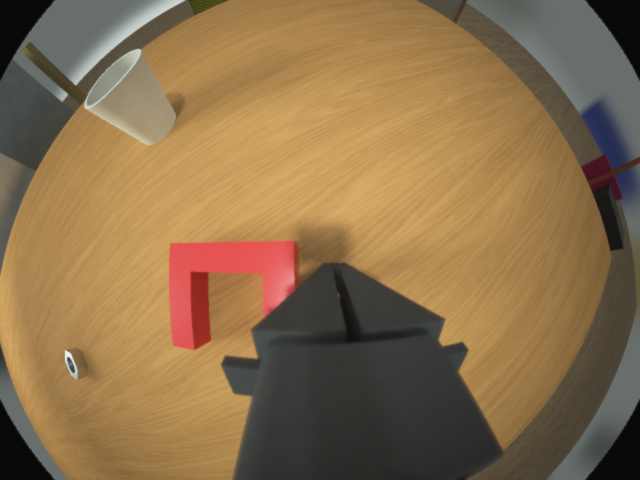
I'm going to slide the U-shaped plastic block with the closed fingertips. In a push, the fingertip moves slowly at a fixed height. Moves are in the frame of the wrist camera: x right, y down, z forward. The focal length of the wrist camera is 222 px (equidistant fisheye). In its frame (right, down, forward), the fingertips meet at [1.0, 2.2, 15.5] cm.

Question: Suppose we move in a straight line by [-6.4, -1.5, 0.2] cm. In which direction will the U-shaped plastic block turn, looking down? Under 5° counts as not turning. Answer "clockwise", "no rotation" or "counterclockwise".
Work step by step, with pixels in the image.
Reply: The push goes from [334, 271] to [246, 250].
In the image, it goes mostly left.
The center of mass is at [231, 288].
The push's line passes above the center of mass.
Pushing left, above the center of mass, turns it counterclockwise.
Answer: counterclockwise

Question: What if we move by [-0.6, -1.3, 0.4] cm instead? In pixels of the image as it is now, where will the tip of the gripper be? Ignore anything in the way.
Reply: [325, 253]

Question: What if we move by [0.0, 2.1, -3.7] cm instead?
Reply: [337, 318]

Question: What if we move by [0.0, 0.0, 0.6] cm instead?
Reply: [333, 270]
